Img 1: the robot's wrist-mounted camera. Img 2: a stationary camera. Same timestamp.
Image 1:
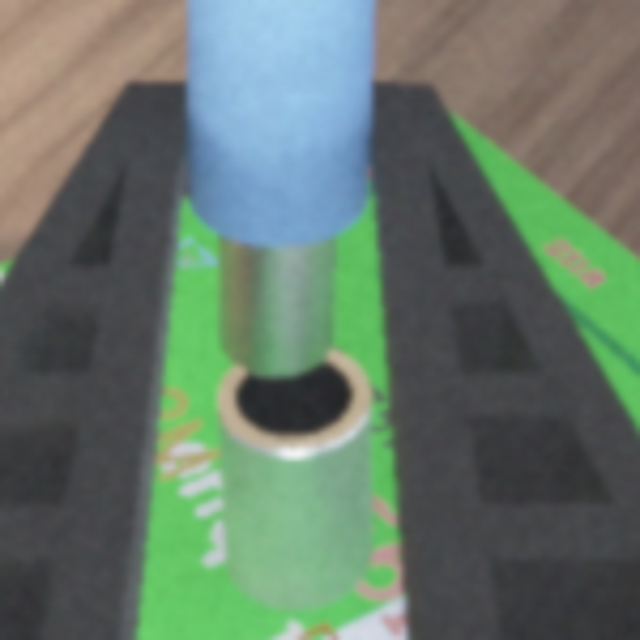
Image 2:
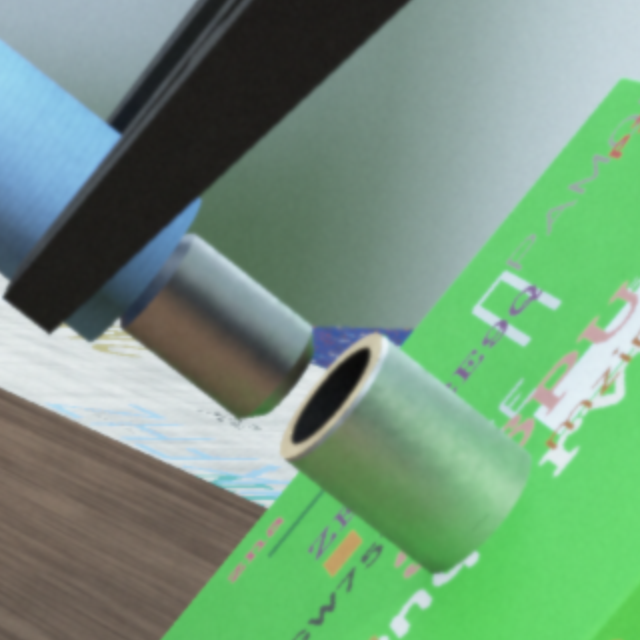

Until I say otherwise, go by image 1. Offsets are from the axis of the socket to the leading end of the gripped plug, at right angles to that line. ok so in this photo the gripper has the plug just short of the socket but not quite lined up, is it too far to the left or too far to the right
too far to the left
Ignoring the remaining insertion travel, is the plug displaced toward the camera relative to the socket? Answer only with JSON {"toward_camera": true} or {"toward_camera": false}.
{"toward_camera": false}
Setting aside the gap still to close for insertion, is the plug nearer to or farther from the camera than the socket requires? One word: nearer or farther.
farther
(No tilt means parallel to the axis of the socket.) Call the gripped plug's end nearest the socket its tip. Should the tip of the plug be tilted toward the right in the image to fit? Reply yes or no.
yes
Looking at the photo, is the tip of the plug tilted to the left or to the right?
To the left.
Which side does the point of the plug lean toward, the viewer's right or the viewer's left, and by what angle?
The viewer's left, 2.2°
